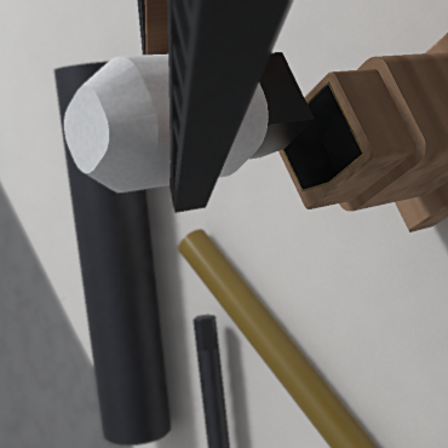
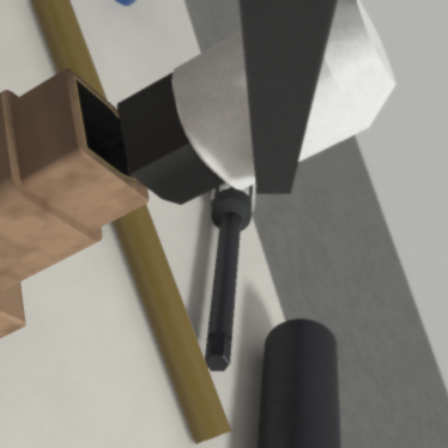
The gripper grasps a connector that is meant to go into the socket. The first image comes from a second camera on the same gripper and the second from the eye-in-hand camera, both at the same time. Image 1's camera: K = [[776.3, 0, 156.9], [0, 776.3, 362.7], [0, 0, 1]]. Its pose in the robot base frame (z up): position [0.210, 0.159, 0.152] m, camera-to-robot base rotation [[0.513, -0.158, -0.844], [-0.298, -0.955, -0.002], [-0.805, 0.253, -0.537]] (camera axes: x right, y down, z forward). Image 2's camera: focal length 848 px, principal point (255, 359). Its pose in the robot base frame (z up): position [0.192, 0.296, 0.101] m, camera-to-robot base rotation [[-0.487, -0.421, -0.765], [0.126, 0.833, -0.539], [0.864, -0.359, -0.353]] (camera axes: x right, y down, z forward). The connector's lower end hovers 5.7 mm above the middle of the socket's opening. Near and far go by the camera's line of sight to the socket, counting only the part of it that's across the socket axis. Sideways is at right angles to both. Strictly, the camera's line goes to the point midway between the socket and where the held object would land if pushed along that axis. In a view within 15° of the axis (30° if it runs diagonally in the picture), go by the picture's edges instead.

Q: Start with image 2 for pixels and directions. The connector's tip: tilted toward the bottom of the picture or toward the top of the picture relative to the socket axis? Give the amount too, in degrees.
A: 0°
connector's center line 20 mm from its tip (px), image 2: (259, 103)
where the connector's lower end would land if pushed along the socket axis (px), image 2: (120, 177)
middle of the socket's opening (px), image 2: (110, 136)
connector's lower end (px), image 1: (274, 111)
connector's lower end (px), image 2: (149, 161)
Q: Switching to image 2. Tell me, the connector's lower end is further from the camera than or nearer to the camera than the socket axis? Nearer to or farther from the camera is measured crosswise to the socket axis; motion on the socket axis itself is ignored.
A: nearer
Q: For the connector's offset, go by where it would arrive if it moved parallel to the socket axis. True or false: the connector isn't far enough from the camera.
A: True
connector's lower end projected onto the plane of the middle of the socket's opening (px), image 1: (297, 109)
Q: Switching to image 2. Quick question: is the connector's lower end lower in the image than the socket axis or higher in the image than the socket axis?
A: lower
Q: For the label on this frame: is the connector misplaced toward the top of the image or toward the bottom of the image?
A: Bottom
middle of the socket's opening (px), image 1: (317, 144)
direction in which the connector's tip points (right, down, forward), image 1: [0.81, -0.25, 0.53]
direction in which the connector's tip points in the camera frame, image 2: [-0.87, 0.35, 0.35]
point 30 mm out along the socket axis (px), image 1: (186, 163)
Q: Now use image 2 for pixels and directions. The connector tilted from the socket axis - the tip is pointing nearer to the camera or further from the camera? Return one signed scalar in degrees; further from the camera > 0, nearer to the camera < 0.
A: 0
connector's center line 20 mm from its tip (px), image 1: (185, 120)
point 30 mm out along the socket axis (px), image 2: (270, 46)
